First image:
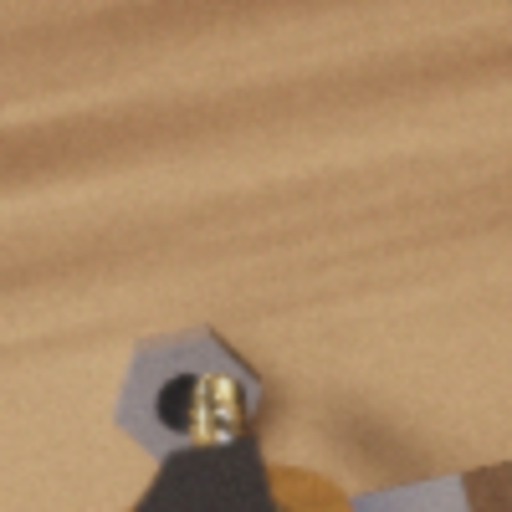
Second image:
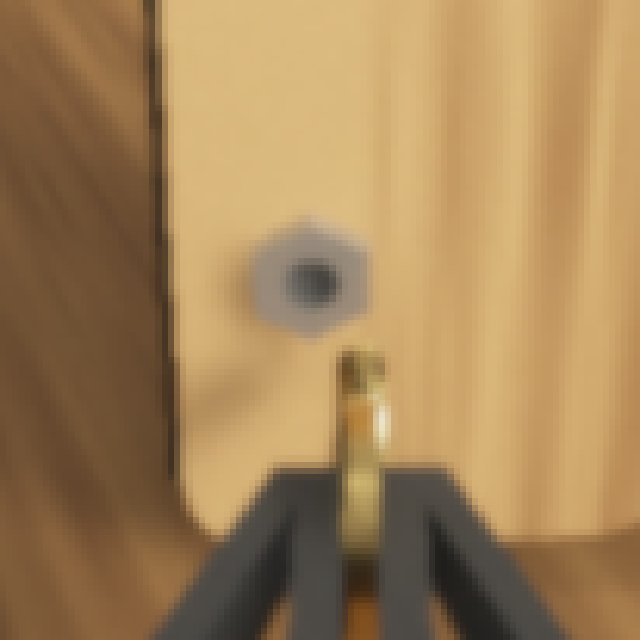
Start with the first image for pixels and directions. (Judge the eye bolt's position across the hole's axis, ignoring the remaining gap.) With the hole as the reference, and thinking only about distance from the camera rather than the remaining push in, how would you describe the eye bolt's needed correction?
Further from the camera

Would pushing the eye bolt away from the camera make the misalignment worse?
No

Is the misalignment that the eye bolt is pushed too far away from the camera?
No

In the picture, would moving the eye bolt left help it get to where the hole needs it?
Yes
